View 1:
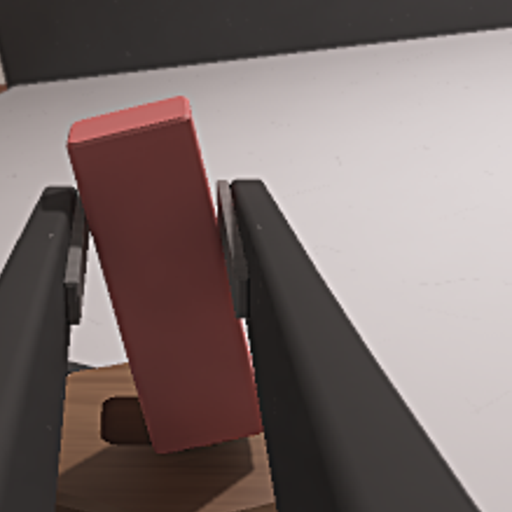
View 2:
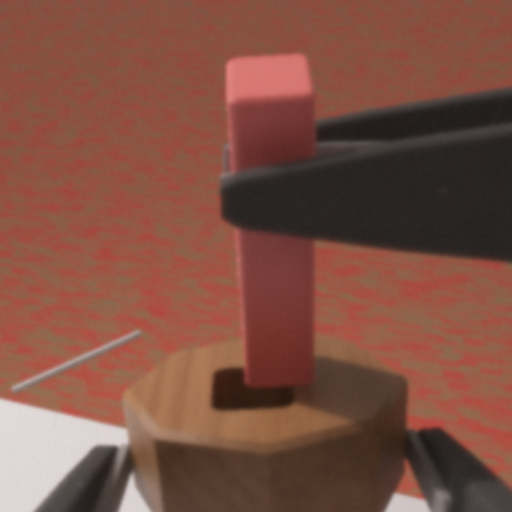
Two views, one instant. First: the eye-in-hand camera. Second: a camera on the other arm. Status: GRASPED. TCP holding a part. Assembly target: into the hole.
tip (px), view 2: (278, 359)
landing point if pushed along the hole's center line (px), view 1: (208, 437)
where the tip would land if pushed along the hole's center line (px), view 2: (279, 370)
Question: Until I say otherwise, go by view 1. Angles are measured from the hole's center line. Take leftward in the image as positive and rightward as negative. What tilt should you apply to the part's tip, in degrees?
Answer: 15°
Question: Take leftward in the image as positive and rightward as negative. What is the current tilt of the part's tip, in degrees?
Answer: -15°
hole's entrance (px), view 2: (252, 386)
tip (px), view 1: (208, 424)
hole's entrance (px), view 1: (162, 420)
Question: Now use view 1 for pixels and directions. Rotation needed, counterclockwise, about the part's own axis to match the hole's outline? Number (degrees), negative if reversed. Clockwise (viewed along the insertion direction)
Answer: 0
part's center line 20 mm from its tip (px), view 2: (274, 233)
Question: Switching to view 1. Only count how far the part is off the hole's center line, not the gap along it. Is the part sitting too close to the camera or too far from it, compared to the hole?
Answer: Too close
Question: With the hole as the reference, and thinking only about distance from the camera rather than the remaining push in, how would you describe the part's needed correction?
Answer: Further from the camera
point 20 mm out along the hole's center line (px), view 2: (243, 244)
